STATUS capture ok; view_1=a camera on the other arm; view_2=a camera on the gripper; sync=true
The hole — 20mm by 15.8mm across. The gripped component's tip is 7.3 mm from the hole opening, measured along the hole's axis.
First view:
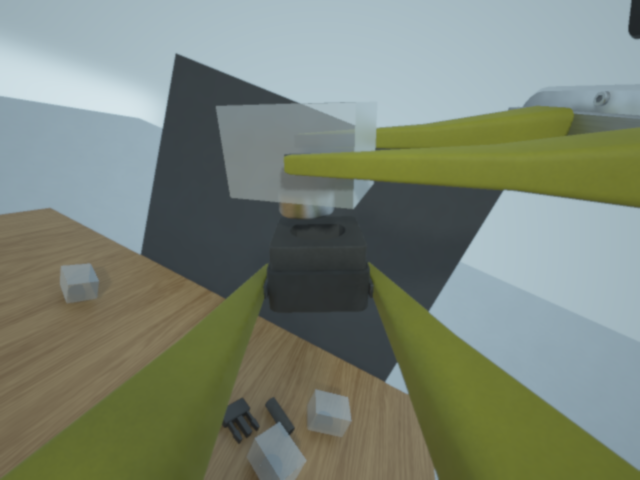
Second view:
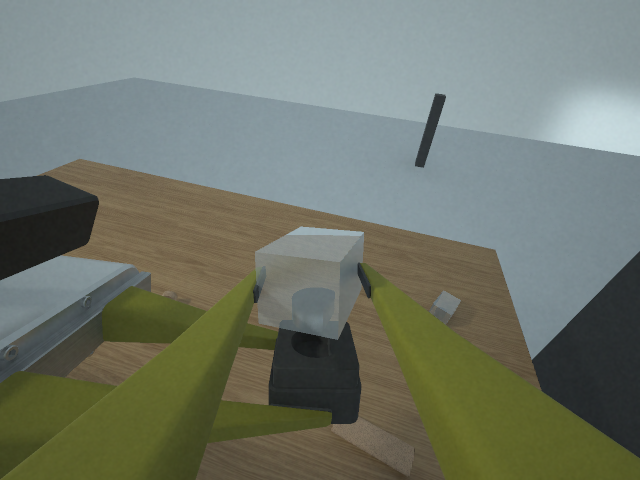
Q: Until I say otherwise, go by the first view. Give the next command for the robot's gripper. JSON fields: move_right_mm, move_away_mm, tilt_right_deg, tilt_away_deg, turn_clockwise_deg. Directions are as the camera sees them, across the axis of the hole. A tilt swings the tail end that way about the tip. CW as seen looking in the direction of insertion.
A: {"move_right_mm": 3.7, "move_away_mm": 0.1, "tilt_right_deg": 1, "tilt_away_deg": 2, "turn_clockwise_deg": -21}
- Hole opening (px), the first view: [317, 229]
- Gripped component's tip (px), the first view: [307, 210]
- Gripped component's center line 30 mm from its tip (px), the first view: [302, 117]
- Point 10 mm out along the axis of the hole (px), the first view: [317, 202]
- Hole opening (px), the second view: [315, 341]
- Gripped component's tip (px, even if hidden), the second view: [316, 320]
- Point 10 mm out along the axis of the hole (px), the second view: [316, 319]
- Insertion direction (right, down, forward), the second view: [-0.05, 0.96, 0.28]
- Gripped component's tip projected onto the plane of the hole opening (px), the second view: [315, 335]
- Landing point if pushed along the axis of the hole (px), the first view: [307, 229]

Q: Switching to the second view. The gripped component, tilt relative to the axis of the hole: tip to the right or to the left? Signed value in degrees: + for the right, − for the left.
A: 2.5

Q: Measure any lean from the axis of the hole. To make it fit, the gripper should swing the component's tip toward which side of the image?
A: Left
